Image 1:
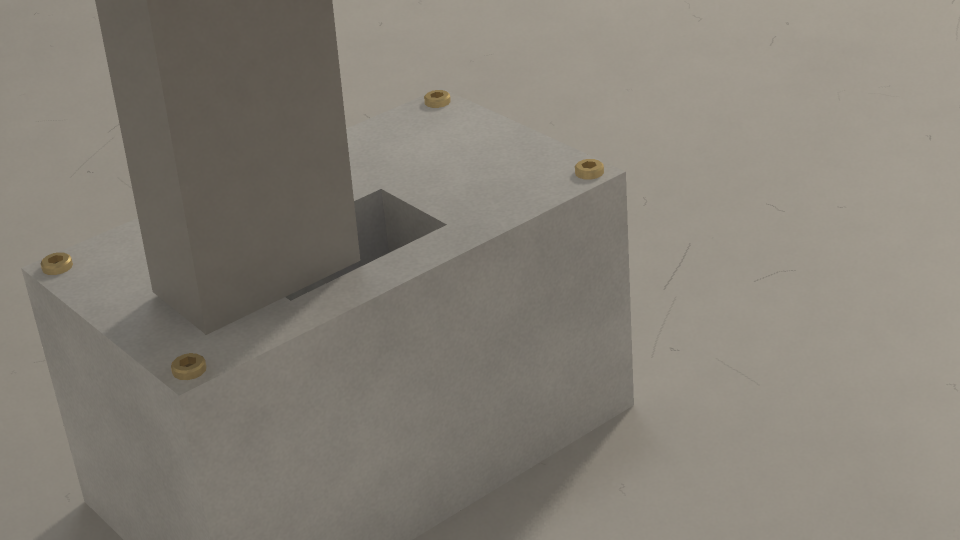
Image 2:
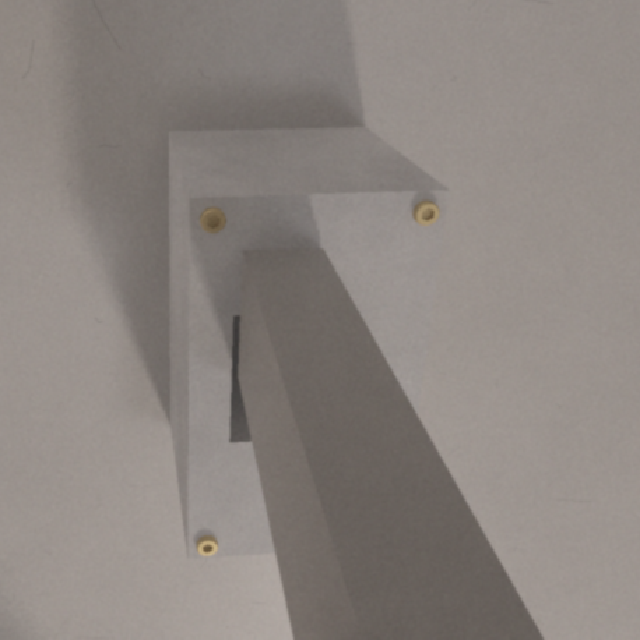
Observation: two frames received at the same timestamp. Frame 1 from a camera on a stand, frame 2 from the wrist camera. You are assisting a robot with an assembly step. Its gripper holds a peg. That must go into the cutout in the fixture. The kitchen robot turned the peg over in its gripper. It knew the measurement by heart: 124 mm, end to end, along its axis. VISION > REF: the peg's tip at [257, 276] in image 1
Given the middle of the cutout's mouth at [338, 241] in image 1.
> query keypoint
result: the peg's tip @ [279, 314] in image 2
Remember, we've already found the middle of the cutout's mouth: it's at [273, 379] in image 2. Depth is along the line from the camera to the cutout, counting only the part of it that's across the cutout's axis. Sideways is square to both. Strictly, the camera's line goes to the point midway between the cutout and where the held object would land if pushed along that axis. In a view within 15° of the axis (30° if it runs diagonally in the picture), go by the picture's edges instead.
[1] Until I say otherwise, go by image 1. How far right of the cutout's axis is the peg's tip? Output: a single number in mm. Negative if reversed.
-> -17

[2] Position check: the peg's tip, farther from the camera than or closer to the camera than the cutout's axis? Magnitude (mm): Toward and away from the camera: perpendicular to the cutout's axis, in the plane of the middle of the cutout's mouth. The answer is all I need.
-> 9 mm closer

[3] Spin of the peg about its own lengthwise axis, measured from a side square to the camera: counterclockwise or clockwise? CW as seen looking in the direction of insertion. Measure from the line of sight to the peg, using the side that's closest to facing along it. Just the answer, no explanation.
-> counterclockwise

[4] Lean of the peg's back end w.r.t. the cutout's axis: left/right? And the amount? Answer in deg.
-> 1° right

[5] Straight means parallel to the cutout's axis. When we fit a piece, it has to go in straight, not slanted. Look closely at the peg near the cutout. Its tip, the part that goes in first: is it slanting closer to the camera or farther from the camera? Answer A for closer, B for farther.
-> B

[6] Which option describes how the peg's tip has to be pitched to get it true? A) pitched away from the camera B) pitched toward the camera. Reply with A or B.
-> B
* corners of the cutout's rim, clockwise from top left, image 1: [228, 259], [381, 188], [447, 224], [290, 300]
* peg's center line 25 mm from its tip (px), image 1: [240, 166]
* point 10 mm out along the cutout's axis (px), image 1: [332, 199]
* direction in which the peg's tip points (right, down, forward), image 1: [0.05, 0.83, 0.56]
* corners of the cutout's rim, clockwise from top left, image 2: [233, 315], [321, 311], [311, 437], [229, 442]
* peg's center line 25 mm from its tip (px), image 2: [298, 369]
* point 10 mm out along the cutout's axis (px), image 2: [282, 401]
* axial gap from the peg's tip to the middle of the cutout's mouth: 1 mm
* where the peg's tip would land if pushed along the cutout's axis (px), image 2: [278, 313]
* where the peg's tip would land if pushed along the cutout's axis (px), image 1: [257, 278]

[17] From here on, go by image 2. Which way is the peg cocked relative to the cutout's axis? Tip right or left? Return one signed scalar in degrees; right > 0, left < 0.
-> 3

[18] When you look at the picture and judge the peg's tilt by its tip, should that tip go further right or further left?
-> The tip should go further left.
